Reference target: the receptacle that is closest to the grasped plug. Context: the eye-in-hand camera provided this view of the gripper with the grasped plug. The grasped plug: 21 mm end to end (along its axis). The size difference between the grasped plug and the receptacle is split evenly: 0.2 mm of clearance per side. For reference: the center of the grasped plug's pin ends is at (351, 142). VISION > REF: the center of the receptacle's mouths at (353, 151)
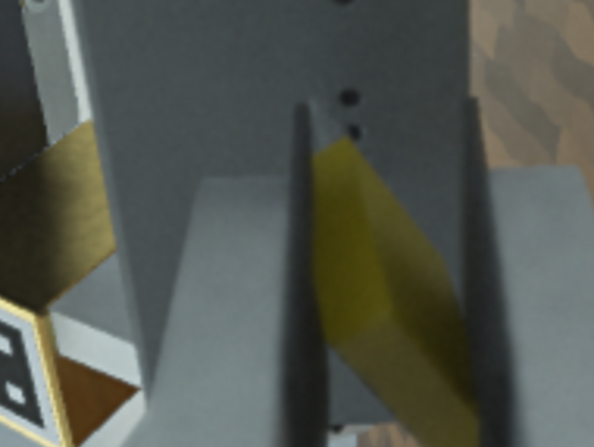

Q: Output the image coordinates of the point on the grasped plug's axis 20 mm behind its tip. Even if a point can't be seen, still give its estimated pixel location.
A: (414, 378)
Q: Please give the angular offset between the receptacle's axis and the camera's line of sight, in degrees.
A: 36 deg
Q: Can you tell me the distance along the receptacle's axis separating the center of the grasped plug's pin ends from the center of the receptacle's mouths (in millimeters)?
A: 1.0 mm
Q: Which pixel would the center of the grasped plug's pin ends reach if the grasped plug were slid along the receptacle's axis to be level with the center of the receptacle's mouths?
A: (351, 133)
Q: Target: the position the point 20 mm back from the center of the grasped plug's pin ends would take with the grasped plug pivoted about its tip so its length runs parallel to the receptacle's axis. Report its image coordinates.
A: (351, 380)
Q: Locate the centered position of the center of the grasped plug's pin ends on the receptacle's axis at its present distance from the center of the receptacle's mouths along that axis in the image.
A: (353, 160)
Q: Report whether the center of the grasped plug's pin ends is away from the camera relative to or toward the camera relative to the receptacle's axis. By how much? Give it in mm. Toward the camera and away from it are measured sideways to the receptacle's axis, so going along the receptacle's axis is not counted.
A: toward, 1.4 mm
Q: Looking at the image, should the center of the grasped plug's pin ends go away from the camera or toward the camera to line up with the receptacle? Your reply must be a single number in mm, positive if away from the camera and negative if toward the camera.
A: 1.4
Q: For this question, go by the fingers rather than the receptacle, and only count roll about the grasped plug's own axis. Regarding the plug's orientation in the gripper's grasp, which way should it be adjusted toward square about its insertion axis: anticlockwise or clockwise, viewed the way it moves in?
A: Clockwise
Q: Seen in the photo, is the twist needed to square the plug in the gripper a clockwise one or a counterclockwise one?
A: It's a clockwise twist.
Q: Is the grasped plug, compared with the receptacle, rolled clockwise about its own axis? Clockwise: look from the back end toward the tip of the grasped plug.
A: no
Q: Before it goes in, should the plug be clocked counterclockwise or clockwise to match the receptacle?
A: clockwise
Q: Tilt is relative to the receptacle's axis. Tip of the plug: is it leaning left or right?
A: Left.
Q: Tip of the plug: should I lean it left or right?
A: Right.
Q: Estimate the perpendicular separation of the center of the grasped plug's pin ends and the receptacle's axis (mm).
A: 1.4 mm
